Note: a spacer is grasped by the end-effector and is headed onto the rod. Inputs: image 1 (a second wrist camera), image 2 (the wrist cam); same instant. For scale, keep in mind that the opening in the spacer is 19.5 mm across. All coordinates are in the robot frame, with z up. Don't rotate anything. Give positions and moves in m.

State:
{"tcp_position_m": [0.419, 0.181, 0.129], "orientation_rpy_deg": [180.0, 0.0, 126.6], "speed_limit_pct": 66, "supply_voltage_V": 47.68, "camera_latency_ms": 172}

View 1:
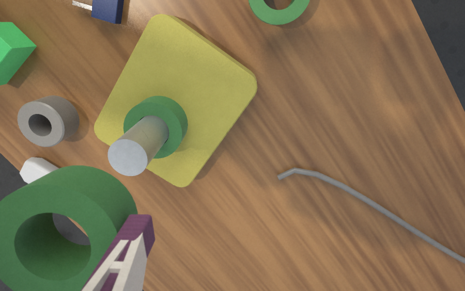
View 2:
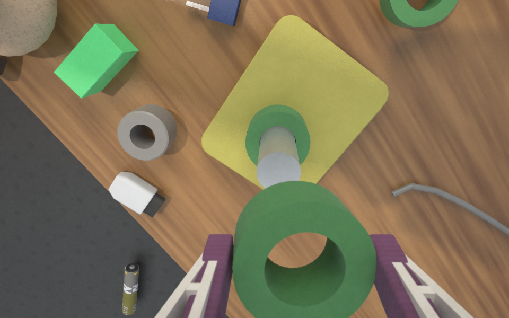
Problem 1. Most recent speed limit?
66%

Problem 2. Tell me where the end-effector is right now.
[0.419, 0.181, 0.129]
